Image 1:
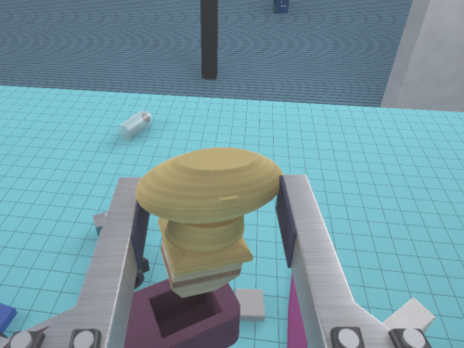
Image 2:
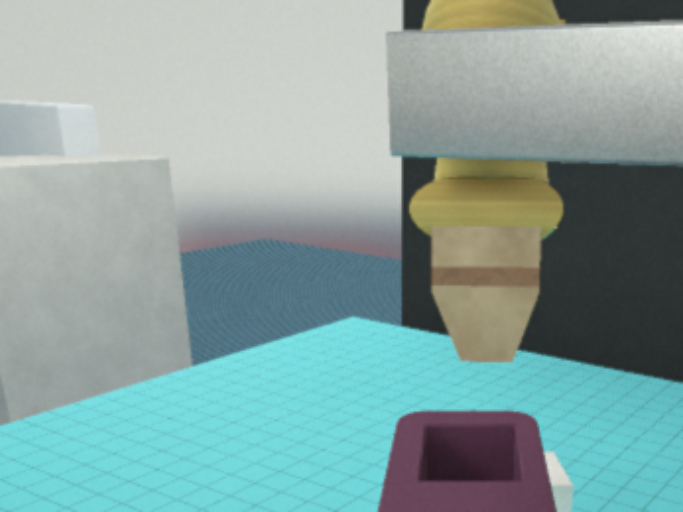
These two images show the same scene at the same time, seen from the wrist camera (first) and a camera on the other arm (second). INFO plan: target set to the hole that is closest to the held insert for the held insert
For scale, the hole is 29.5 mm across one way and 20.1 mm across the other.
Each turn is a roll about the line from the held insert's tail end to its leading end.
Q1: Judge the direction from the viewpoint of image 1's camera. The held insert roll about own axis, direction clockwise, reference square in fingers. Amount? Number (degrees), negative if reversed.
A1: -19
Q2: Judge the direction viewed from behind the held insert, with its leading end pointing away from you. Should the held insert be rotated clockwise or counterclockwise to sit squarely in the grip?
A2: clockwise
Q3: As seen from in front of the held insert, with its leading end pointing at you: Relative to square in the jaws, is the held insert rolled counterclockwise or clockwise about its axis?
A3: clockwise
